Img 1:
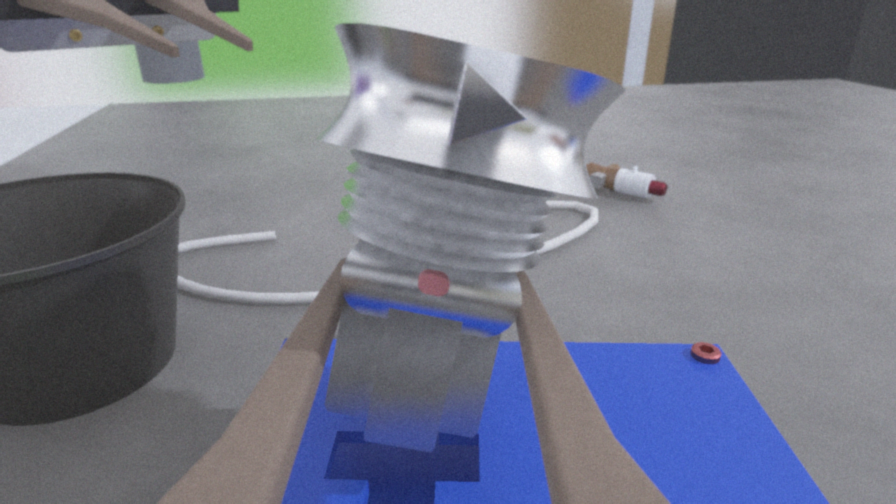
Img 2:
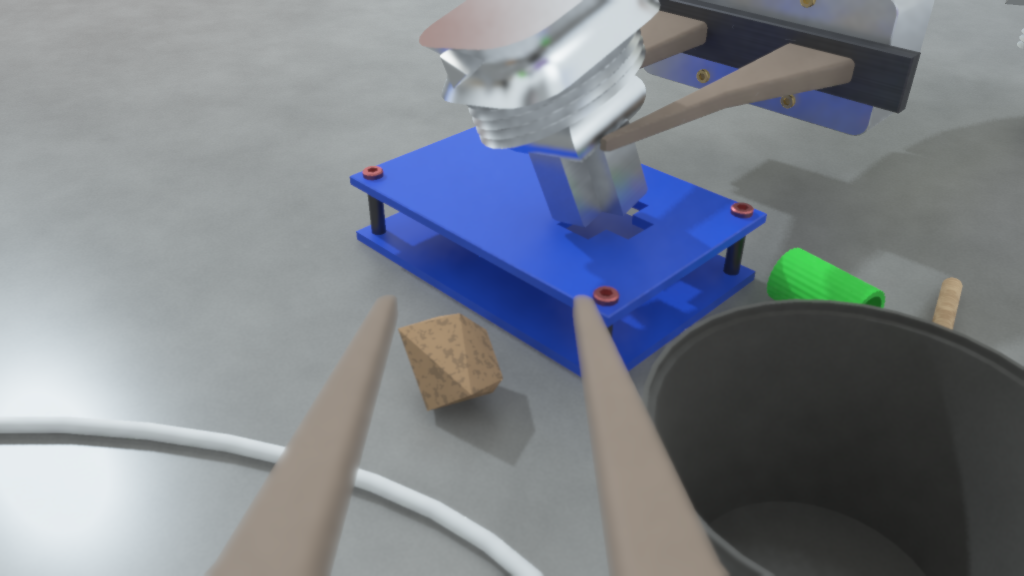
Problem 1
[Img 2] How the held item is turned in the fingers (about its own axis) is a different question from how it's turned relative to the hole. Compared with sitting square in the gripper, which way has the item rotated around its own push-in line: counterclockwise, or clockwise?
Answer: It has rotated counterclockwise, by 2 degrees.
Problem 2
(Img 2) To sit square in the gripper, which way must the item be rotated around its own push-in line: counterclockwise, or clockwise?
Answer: It must be rotated clockwise, by 2 degrees.
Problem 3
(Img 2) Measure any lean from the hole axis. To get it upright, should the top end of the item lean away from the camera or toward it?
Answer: away
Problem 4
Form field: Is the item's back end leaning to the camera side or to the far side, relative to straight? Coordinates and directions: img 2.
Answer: The back end leans 5° to the camera side.
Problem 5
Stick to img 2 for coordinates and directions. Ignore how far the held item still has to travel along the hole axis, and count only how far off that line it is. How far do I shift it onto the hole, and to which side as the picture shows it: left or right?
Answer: 2 mm to the right
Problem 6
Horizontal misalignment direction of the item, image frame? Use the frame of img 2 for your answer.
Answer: left
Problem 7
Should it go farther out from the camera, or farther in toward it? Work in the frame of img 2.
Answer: Farther out from the camera, 3 mm.
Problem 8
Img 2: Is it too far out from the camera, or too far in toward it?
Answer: Too far in toward the camera, 3 mm.
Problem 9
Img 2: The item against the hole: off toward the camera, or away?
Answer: toward the camera
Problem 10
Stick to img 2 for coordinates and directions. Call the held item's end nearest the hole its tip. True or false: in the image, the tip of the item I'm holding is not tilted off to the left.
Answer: True
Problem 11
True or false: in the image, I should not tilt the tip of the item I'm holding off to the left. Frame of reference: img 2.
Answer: False
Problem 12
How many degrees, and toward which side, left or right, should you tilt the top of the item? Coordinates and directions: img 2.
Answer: 18 degrees, right
